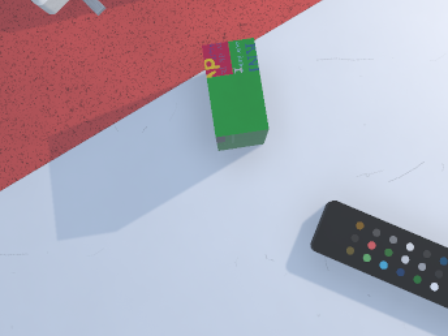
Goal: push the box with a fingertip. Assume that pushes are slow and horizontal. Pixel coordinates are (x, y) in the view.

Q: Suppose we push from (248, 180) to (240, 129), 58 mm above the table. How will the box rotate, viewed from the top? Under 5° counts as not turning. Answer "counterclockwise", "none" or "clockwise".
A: none
